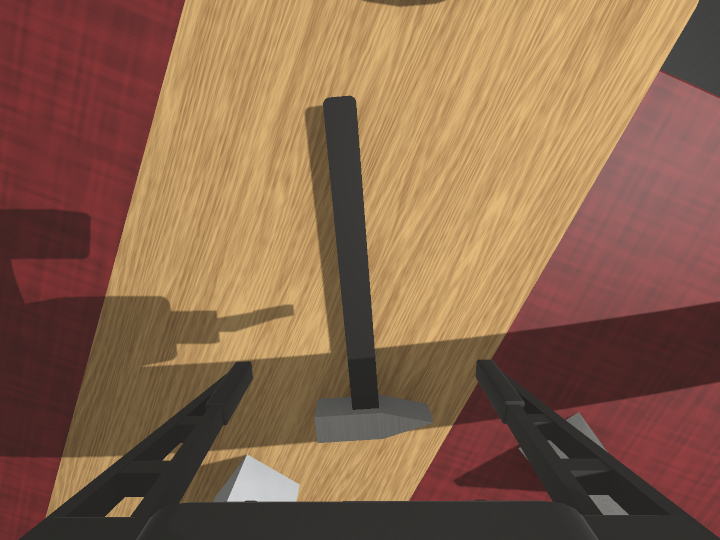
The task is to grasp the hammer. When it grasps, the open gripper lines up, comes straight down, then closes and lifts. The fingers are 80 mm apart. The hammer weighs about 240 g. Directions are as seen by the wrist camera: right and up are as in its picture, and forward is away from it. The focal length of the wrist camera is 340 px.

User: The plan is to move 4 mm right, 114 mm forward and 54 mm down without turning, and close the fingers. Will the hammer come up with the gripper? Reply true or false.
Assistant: true

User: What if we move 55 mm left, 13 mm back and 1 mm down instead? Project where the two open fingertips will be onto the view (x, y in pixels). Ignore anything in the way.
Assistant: (69, 384) and (318, 383)

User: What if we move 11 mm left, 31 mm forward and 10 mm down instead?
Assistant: (249, 372) and (426, 371)

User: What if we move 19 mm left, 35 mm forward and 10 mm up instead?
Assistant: (236, 327) and (409, 325)

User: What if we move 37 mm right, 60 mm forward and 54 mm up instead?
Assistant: (356, 237) and (506, 235)

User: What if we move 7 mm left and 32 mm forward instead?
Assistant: (258, 349) and (435, 348)

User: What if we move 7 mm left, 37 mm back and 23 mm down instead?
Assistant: (178, 505) and (496, 504)

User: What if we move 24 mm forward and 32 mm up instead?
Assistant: (270, 279) and (456, 277)
